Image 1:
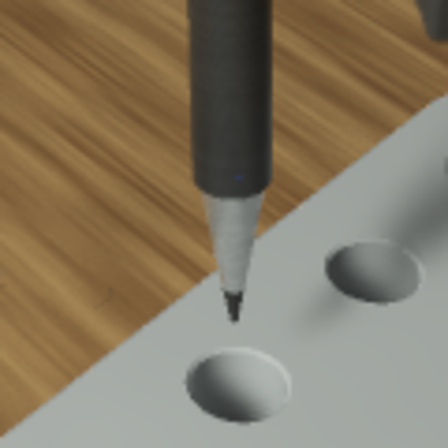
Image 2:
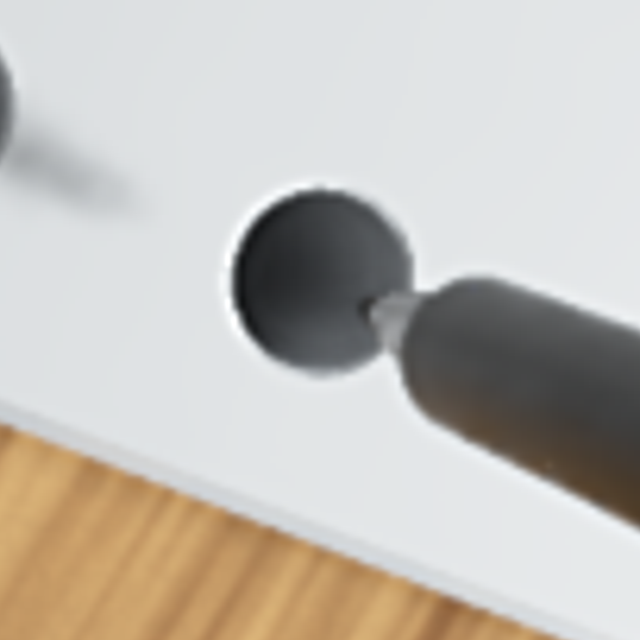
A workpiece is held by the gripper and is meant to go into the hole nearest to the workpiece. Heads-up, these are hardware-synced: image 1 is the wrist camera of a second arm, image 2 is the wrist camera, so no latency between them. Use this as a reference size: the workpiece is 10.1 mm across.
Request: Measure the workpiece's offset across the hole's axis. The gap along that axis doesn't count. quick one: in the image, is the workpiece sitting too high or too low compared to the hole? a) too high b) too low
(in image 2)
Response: b

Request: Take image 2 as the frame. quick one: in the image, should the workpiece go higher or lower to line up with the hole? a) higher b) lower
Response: a

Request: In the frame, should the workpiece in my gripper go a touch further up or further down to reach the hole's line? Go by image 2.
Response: up

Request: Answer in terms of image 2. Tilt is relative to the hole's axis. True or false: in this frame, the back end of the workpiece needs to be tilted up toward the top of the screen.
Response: True
